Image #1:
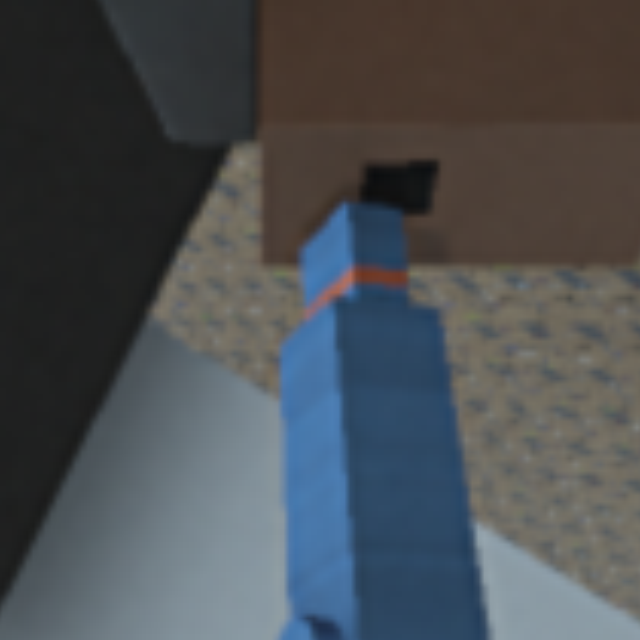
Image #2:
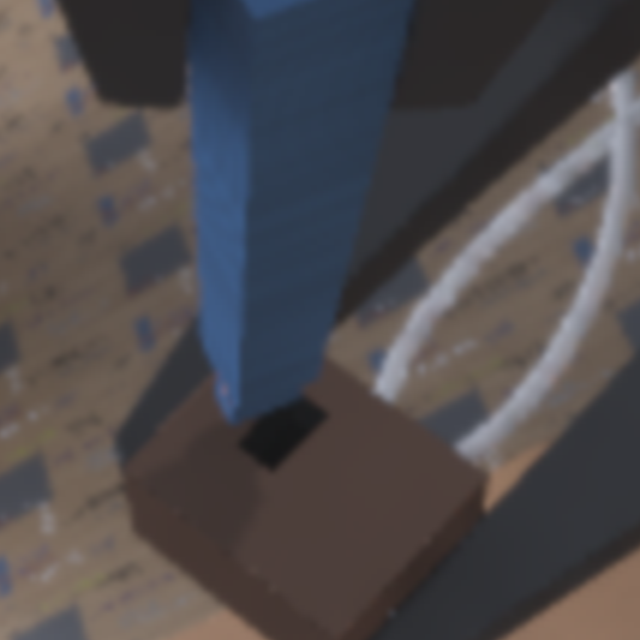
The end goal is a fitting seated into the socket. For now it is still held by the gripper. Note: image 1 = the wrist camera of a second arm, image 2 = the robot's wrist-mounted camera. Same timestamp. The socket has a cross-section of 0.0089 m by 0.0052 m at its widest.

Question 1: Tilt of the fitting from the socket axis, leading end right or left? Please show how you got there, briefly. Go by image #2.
Leading end at [256, 396]
50 mm back along its center line: [283, 117]
If it were straight, that would be at [238, 107]
The difference has a component of 44.4 px right
At about 12.41 px/mm, that's 44.4 / 12.41 = 3.6 mm
Its rear end leans asin(3.6 / 50) = 4° that way, so its leading end points left
=> left
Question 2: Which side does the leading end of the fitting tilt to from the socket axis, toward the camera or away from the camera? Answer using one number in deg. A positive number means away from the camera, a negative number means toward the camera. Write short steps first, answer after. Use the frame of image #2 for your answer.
Leading end at [256, 396]
50 mm back along its center line: [283, 117]
If it were straight, that would be at [238, 107]
The difference has a component of 11.6 px toward the camera
At about 10.23 px/mm, that's 11.6 / 10.23 = 1.1 mm
Its rear end leans asin(1.1 / 50) = 1° that way, so its leading end points away from the camera
=> 1
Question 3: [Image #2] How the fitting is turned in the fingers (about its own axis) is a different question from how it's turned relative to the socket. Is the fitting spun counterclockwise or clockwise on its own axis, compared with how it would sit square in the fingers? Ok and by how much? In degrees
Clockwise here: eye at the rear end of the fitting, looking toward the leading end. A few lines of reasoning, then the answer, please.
Across its leading end, its midline runs from [222, 411] to [291, 382]
Square in the fingers, that would run from [218, 397] to [295, 396]
So it's rolled about 24° counterclockwise
=> counterclockwise, 24 degrees
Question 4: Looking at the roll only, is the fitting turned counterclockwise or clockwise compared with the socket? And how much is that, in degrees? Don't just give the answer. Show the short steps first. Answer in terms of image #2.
Across its leading end, its midline runs from [222, 411] to [291, 382]
Matched to the socket, that would run from [231, 422] to [282, 371]
So it's rolled about 23° clockwise
=> clockwise, 23 degrees
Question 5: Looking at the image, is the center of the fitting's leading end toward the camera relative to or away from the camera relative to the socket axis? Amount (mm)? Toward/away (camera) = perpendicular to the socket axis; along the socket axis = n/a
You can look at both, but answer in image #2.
away, 2.4 mm
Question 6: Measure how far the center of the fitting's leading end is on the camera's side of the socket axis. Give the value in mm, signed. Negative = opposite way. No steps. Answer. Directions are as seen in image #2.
-2.4
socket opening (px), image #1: [397, 189]
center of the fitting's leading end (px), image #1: [349, 229]
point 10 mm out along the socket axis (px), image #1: [400, 323]
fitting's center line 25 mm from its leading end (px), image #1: [381, 572]
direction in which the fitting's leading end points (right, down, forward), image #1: [-0.07, -0.96, 0.28]
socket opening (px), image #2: [282, 429]
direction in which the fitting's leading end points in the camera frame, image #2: [0.02, 0.41, 0.91]
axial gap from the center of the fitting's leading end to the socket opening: 3.0 mm
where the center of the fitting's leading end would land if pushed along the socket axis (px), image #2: [257, 410]
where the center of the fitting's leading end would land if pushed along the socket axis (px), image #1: [349, 189]
